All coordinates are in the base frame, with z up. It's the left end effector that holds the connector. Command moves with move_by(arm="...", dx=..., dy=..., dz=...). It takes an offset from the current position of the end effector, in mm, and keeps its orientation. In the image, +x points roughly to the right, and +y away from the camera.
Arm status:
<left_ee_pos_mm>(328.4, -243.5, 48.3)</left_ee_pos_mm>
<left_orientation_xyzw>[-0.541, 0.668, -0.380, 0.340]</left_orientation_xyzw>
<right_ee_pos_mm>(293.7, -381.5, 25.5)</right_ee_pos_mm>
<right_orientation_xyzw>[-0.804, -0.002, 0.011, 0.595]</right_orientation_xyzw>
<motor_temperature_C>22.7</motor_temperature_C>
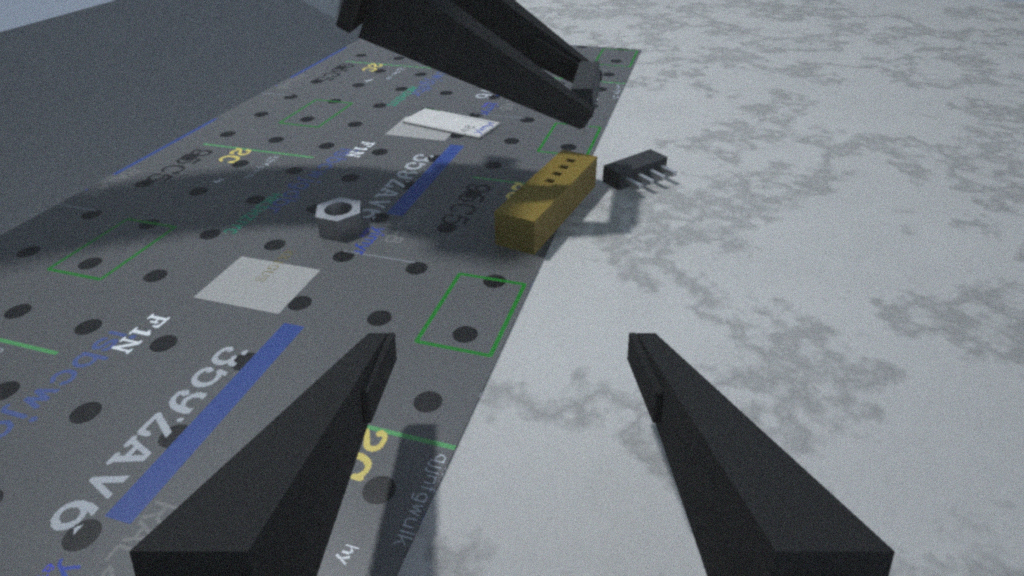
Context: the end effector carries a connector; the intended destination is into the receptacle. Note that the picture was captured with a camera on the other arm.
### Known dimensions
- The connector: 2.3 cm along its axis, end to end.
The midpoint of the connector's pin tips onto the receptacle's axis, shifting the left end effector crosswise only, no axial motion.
move_by(arm="left", dx=-11.5, dy=-4.6, dz=0.0)
